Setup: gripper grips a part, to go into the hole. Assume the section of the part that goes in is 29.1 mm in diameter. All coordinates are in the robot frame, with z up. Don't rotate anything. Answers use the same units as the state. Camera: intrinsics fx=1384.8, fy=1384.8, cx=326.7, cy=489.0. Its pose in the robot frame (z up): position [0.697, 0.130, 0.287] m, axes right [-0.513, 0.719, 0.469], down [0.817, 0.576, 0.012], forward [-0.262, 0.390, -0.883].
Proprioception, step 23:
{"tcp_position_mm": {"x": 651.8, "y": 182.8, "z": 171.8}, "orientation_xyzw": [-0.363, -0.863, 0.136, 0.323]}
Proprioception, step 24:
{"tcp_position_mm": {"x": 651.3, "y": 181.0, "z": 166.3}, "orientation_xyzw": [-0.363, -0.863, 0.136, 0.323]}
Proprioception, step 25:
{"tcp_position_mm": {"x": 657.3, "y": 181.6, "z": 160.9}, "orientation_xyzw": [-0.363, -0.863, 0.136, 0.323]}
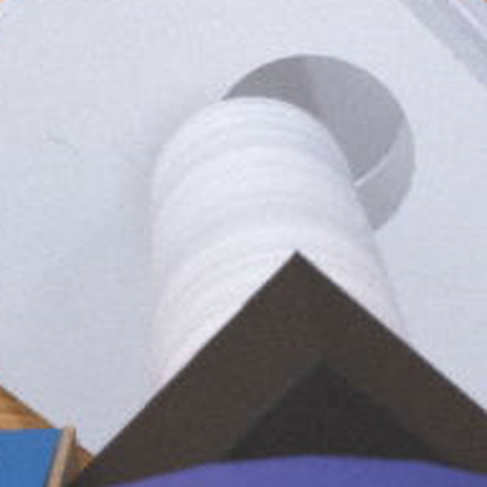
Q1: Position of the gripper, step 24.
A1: {"x": 651.3, "y": 181.0, "z": 166.3}
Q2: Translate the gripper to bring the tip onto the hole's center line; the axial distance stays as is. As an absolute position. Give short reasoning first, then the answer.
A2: Now at {"x": 657.3, "y": 181.6, "z": 160.9}
Move by {"x": -6.9, "y": 2.6, "z": 6.0}
x: 657.3 - 6.9 = 650.4
y: 181.6 + 2.6 = 184.2
z: 160.9 + 6.0 = 166.9
Final answer: {"x": 650.4, "y": 184.2, "z": 166.9}
